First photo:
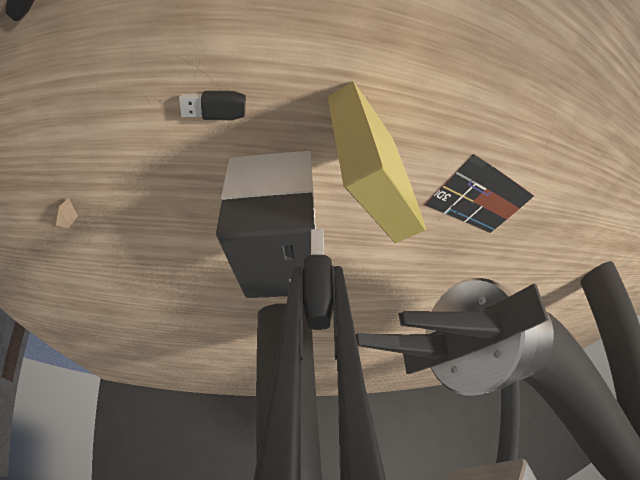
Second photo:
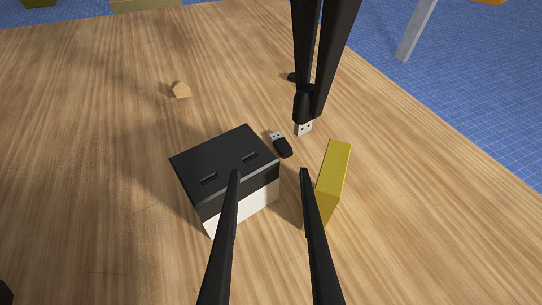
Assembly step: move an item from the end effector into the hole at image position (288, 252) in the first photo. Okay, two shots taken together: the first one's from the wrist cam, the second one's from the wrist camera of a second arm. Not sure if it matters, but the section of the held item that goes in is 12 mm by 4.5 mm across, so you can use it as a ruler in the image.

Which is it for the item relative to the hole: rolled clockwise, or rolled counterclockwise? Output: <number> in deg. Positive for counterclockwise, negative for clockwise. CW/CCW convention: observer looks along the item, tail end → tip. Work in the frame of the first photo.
0

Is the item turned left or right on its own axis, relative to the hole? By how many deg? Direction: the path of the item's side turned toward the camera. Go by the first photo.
0°

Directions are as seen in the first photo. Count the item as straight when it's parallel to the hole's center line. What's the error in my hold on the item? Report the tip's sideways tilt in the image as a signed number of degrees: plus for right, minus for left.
3°

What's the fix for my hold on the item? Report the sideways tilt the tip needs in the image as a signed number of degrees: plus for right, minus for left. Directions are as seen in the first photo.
-3°

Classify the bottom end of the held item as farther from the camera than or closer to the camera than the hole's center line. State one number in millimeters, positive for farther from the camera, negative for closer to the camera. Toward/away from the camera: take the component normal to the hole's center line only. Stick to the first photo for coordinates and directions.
-34.6

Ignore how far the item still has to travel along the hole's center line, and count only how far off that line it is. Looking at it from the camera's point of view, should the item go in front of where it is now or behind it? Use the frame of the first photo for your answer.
behind
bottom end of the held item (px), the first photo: [317, 238]
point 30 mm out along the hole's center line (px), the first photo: [289, 307]
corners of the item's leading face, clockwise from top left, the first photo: [310, 228], [323, 228], [324, 247], [312, 248]
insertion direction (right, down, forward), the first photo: [-0.06, -0.81, 0.59]
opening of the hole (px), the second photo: [250, 156]
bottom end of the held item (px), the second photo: [302, 131]
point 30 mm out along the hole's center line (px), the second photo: [247, 126]
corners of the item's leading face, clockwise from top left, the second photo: [293, 133], [307, 126], [311, 129], [297, 137]
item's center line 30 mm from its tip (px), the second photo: [306, 93]
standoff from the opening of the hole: 18.2 mm
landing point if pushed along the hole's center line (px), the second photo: [299, 149]
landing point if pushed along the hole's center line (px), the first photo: [315, 203]

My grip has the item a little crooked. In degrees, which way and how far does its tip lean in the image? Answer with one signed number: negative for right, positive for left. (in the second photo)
-2°
